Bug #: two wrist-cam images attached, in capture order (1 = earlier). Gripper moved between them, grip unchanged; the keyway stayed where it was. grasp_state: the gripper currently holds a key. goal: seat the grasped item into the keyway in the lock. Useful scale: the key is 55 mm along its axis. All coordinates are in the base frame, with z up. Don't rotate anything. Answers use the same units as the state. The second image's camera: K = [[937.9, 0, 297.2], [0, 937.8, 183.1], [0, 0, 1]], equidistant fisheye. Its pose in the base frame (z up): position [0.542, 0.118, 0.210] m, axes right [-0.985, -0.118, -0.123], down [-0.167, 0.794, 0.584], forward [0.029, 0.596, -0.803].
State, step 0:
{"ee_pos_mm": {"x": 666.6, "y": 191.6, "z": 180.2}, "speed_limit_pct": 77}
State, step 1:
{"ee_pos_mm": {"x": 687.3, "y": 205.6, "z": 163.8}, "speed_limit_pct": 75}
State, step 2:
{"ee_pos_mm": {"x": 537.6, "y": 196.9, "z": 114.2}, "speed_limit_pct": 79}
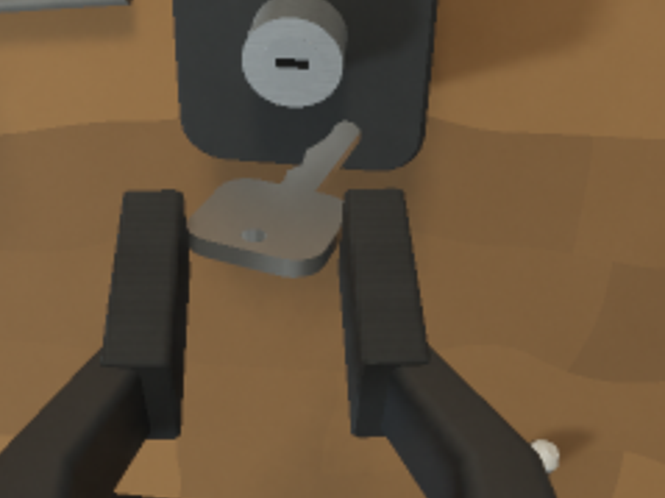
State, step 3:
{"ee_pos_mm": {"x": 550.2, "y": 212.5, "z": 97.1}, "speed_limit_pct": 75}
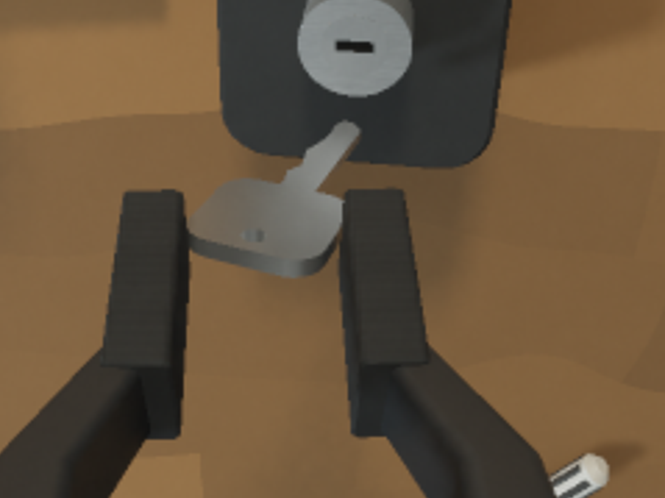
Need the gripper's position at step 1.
{"x": 687.3, "y": 205.6, "z": 163.8}
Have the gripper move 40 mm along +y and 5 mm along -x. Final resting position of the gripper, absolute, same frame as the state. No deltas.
{"x": 545.2, "y": 252.5, "z": 97.1}
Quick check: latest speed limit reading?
75%
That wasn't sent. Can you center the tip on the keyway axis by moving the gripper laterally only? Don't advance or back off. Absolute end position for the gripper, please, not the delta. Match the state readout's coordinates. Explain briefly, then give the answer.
Now at {"x": 550.2, "y": 212.5, "z": 97.1}
Move by {"x": 1.3, "y": -17.2, "z": 0.0}
x: 550.2 + 1.3 = 551.5
y: 212.5 - 17.2 = 195.3
z: 97.1 + 0.0 = 97.1
So: {"x": 551.5, "y": 195.3, "z": 97.1}
